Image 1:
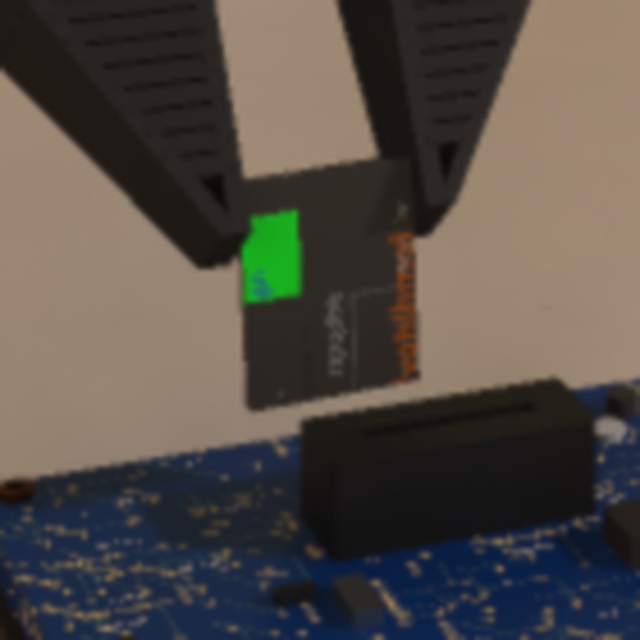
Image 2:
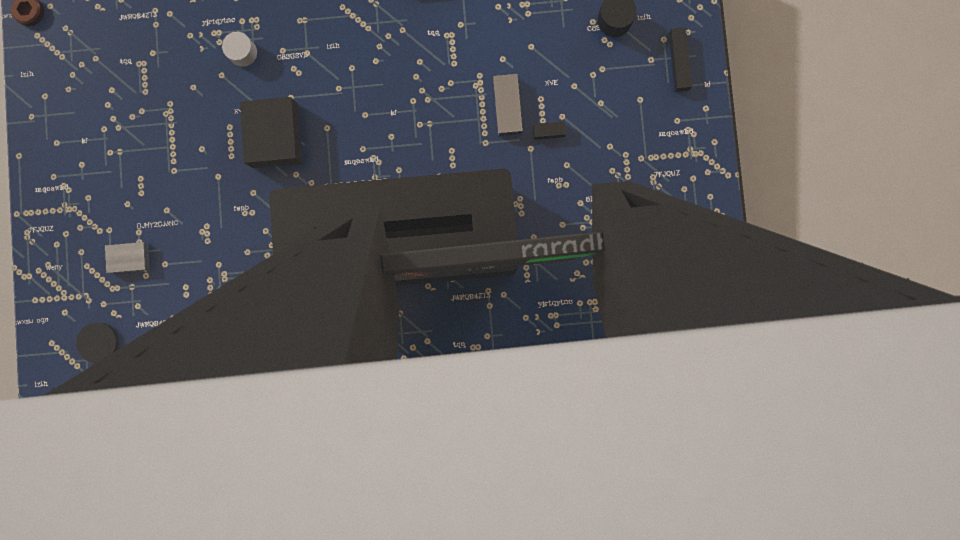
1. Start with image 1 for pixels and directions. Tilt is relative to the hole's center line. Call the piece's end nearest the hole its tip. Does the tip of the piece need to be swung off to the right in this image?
No.
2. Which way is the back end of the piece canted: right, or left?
It's canted left.
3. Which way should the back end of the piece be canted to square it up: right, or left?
It should be canted right.
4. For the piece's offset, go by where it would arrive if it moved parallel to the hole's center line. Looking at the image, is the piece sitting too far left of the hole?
Yes
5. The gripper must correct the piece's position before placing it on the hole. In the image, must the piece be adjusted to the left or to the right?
To the right
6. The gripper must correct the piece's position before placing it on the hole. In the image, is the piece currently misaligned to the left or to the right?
To the left
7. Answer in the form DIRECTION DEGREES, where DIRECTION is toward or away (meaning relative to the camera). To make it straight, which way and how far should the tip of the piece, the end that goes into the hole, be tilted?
away 2
